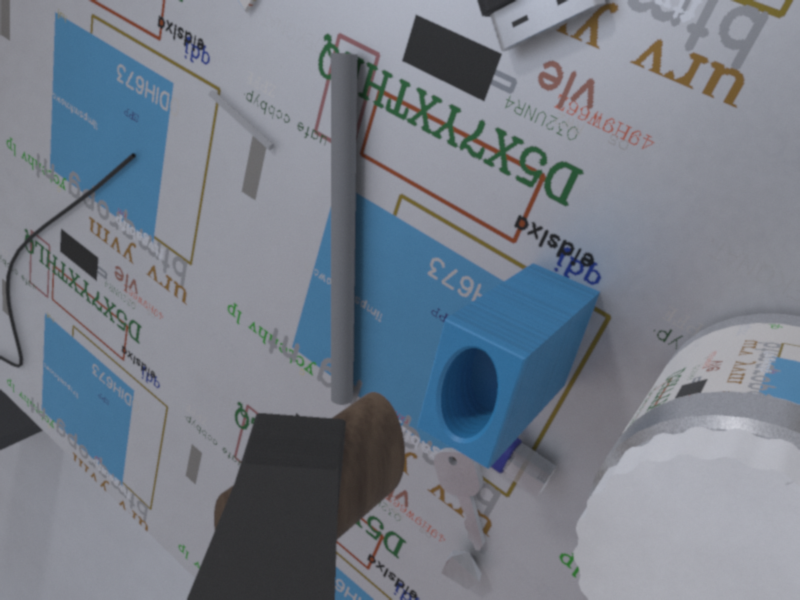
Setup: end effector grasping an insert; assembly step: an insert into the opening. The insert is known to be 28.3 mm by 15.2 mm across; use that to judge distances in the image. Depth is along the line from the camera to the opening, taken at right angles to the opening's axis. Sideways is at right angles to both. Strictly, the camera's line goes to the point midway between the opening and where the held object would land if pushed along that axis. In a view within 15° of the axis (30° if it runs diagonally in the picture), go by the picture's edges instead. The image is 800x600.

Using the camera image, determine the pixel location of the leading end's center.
(378, 444)
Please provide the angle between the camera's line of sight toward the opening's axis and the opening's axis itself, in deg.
39°
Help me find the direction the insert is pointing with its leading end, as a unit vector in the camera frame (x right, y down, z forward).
[0.62, -0.35, 0.70]
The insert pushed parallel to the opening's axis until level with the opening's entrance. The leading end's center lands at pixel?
(460, 378)
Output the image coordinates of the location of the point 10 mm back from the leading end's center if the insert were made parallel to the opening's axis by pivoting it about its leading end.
(352, 466)
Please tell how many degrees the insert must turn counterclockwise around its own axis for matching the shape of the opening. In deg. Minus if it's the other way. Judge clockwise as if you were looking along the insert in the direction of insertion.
-7
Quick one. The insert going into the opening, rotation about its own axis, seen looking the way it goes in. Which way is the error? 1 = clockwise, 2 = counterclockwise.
2
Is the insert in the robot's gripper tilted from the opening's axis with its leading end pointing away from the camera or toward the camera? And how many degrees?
Toward, 7°
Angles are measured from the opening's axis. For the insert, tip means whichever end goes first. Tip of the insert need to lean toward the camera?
No
